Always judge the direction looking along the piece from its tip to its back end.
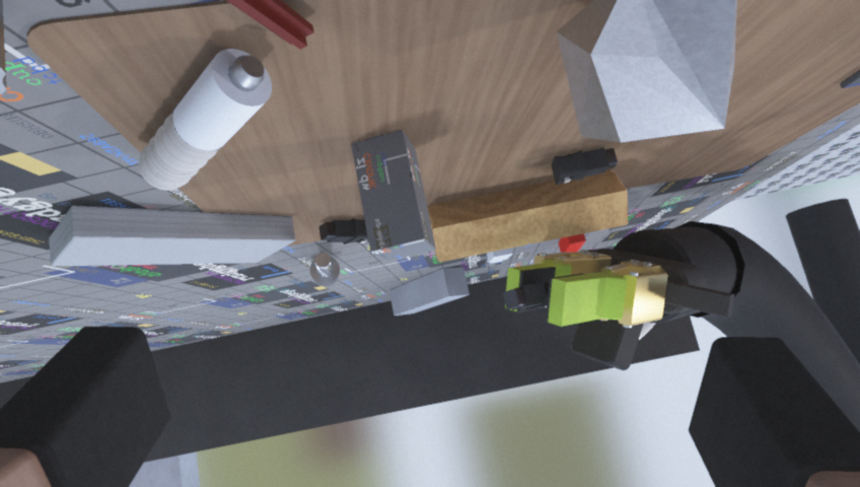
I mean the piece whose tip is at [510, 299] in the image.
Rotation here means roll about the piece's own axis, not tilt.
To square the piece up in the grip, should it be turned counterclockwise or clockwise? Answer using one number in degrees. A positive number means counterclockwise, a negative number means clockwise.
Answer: -26
